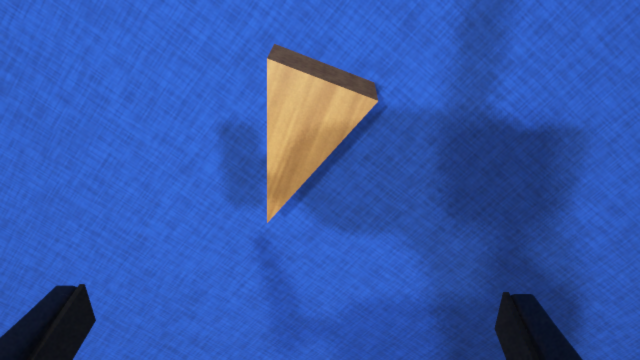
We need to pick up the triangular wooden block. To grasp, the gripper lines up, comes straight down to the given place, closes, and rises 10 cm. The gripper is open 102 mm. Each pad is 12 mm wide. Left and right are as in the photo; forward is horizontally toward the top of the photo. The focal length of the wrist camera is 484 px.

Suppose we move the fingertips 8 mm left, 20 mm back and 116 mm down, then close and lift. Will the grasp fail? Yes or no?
No

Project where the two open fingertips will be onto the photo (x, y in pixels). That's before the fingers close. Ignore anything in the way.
(192, 165) and (403, 167)

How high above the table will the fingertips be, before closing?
14 mm
